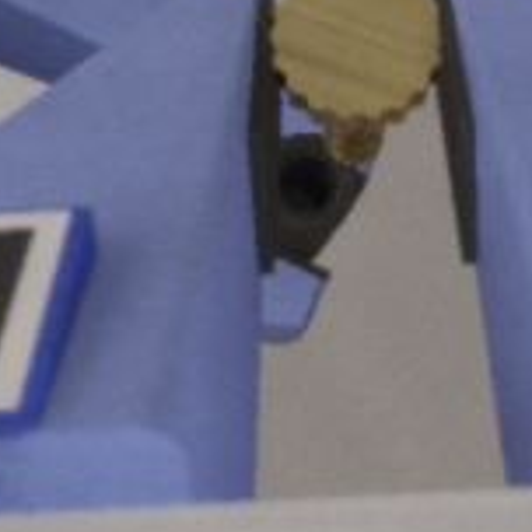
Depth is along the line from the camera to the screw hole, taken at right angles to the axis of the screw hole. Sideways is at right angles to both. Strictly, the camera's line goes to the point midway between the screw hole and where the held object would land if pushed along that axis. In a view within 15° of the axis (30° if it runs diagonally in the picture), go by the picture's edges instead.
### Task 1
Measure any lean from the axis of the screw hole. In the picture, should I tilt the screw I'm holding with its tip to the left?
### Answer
Yes
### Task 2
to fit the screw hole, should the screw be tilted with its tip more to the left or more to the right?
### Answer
left
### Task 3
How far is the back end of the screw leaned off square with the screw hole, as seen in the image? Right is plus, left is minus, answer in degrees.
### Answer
-9.1°
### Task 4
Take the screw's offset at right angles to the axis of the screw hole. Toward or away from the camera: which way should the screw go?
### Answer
Away from the camera
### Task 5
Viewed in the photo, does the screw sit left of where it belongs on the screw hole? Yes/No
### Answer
No
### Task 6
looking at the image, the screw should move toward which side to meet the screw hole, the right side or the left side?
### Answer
the left side
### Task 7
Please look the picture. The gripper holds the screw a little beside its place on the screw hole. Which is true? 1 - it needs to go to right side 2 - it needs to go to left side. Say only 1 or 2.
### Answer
2
